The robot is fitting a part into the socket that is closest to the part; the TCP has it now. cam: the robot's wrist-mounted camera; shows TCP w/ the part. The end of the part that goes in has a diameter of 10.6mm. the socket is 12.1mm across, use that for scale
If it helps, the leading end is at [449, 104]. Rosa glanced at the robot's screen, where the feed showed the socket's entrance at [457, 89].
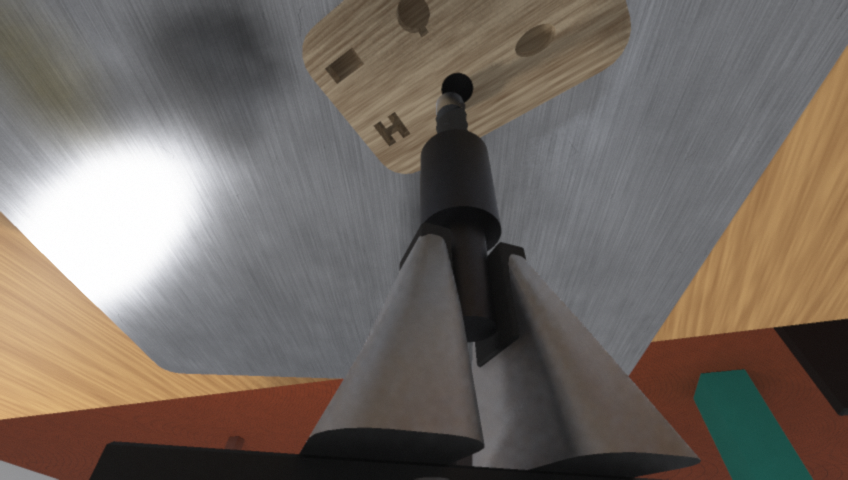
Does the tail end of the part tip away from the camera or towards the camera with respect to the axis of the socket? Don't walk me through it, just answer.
Away
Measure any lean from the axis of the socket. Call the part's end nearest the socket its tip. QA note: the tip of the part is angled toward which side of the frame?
Left
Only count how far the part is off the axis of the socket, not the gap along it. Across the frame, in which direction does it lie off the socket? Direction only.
left
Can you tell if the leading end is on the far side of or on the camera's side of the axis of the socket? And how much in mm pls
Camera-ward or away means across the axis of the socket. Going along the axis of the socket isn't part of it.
Far side, 5.3 mm
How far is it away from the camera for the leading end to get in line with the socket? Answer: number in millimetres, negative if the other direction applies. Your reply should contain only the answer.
-5.3
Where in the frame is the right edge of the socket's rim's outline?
[473, 88]
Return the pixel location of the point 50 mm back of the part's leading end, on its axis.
[456, 194]
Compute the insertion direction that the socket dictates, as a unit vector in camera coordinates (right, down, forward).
[0.05, -0.67, 0.74]
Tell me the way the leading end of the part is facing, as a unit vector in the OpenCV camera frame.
[0.00, -0.77, 0.64]
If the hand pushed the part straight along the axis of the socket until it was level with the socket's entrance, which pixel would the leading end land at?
[449, 103]
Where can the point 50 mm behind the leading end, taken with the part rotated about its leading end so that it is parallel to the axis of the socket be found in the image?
[448, 175]
